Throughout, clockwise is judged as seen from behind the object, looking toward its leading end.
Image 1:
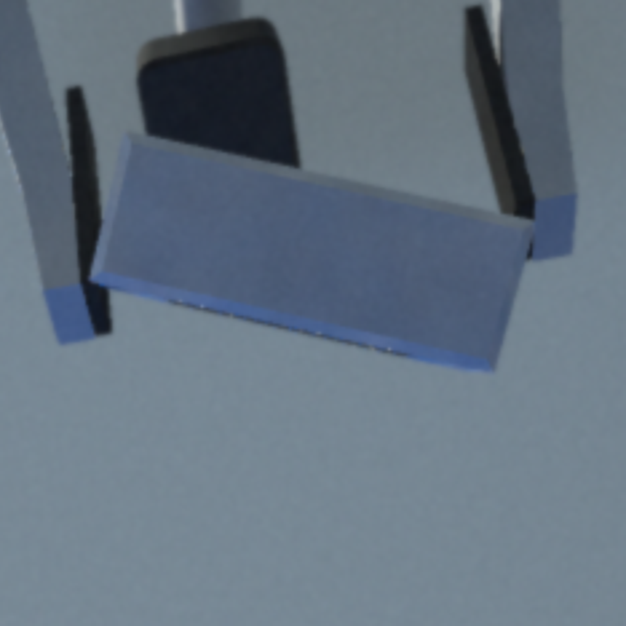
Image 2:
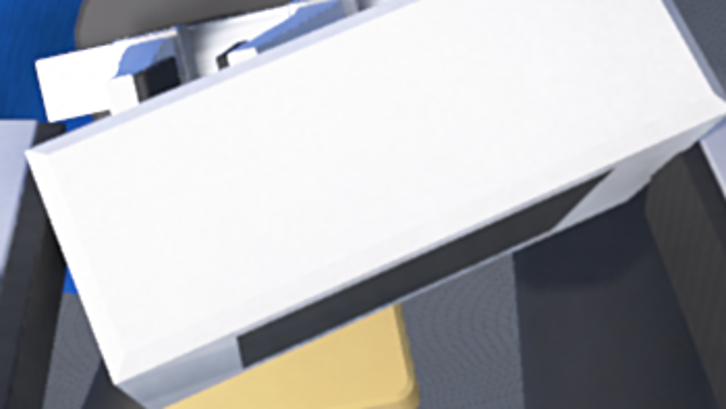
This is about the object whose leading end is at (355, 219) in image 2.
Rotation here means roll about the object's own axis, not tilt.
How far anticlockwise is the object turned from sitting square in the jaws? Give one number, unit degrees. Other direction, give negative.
23

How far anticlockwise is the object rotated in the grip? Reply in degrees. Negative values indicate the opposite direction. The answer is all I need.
23
